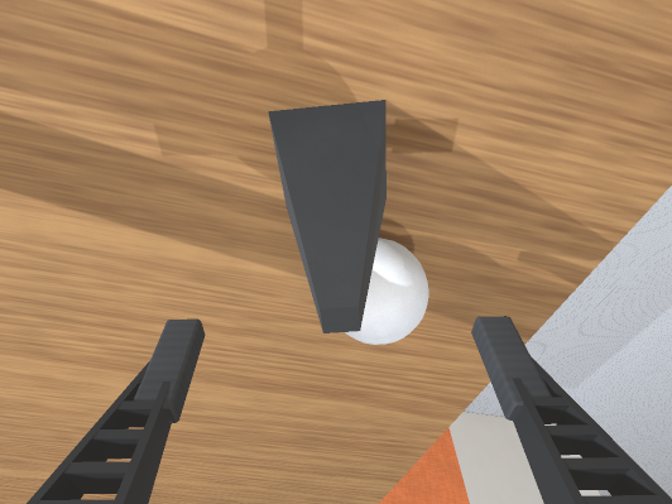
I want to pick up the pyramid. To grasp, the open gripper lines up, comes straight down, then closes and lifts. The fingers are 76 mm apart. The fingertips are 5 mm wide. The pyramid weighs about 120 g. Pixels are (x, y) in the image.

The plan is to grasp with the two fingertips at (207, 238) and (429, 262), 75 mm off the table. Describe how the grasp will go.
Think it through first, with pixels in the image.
Way in: clear.
The fingers overlap it by 26 mm from their tips.
Width at the pads: 24 mm
Once gripped, the pads press on it about 15° from head-on.
Weight: about 120 g
Center of mass: (333, 190), 3 mm horizontally from the middle of where it's gripped
The pads can hold that.
Answer: It's held firmly, and lifts cleanly.
